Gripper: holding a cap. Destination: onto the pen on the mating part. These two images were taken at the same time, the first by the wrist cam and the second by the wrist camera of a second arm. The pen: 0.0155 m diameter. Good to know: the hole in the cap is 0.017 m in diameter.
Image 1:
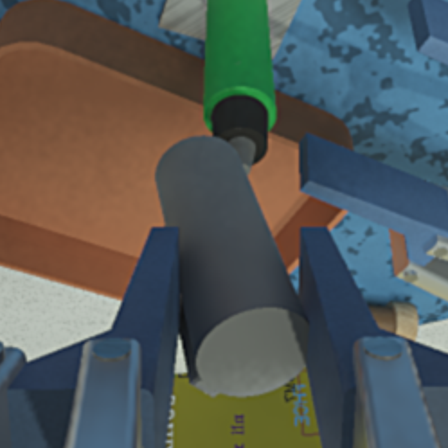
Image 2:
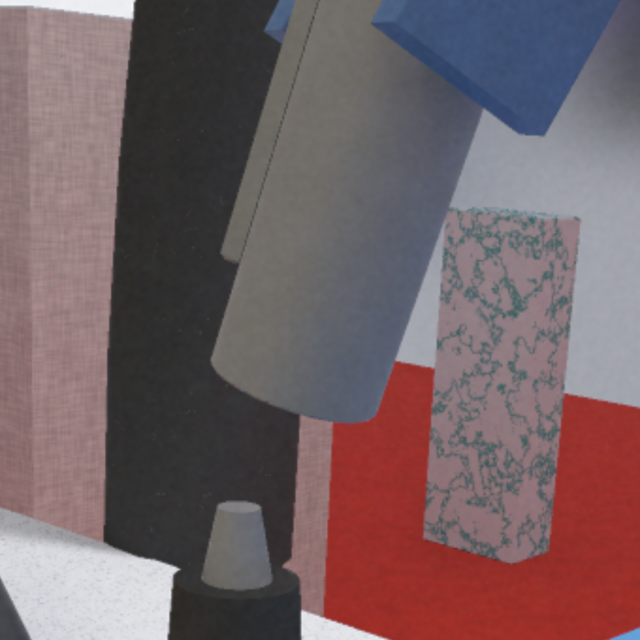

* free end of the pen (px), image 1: [241, 170]
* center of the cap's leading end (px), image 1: [198, 172]
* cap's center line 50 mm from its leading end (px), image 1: [249, 331]
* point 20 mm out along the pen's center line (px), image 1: [242, 232]
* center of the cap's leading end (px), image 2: [293, 387]
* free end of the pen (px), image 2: [239, 506]
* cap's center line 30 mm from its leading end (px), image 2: [377, 130]
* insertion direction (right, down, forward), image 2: [-0.06, 0.95, 0.29]
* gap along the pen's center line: 11.0 mm
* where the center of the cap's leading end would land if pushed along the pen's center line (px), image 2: [290, 479]
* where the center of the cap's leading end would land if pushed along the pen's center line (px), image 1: [199, 140]
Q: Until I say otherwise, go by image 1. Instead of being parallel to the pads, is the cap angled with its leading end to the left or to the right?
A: left
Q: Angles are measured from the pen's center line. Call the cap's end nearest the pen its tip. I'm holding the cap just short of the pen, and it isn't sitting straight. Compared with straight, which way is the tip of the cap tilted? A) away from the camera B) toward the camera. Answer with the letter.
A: A
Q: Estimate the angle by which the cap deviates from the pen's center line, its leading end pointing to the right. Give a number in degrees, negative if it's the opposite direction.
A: -11.5
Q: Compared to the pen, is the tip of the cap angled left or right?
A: Left.
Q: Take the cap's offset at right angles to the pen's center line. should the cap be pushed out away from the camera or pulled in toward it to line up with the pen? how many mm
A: pushed out away from the camera, 10.1 mm
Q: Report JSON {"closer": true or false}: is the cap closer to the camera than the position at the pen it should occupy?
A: {"closer": true}
